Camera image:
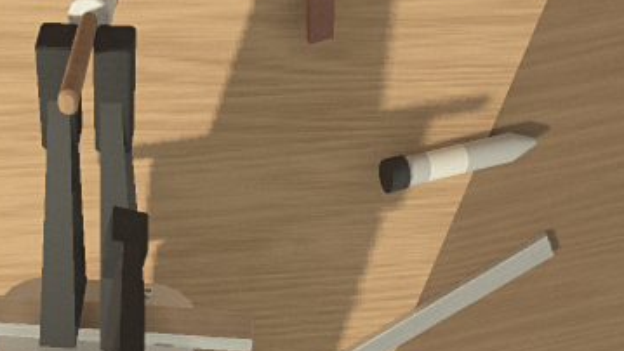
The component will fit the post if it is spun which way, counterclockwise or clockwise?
counterclockwise
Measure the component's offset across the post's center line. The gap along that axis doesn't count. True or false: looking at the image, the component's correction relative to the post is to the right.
False
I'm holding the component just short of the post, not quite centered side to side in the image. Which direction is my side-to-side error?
Rightward.
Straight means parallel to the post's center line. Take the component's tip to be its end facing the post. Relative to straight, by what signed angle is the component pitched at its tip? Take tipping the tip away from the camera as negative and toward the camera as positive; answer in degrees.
-5°
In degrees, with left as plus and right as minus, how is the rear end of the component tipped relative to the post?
-3°
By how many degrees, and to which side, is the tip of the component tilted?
3° to the left
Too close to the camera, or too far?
Too far.
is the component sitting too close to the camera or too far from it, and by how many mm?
too far from the camera, 27.6 mm
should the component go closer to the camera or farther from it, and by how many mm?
closer to the camera, 27.6 mm
